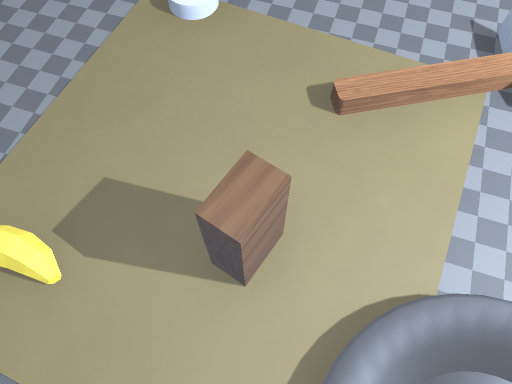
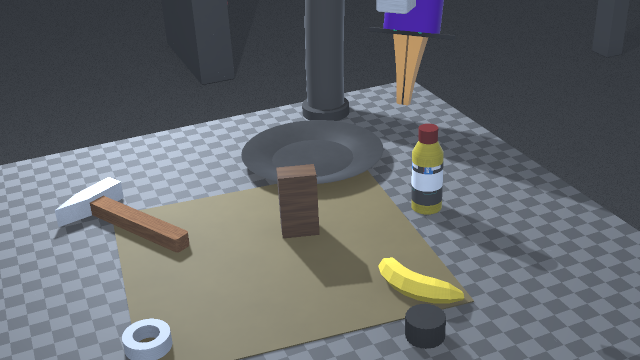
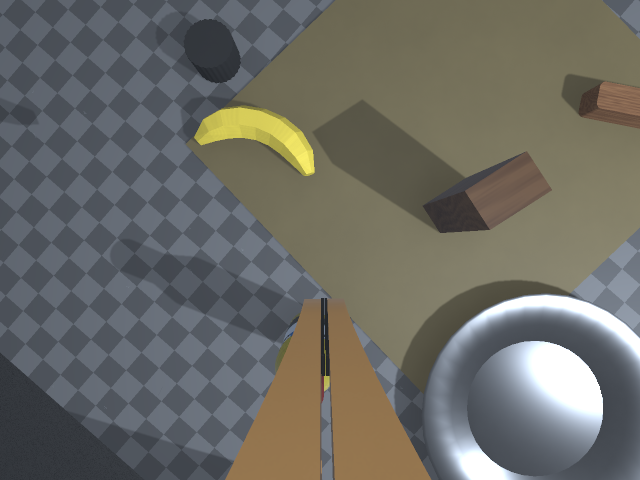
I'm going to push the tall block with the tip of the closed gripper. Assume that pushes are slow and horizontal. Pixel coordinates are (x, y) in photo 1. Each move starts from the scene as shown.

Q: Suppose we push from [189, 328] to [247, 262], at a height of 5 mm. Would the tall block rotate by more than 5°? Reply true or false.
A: true

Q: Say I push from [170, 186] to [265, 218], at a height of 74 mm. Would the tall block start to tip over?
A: Yes

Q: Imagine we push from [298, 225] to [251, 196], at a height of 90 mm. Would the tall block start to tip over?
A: Yes

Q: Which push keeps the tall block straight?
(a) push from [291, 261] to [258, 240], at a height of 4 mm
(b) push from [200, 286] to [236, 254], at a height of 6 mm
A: (b)

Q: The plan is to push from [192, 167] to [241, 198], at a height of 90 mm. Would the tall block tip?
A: Yes.

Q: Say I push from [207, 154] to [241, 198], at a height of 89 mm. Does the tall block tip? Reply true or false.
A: true

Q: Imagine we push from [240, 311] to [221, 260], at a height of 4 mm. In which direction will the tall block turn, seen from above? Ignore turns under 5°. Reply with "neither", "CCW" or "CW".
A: CW
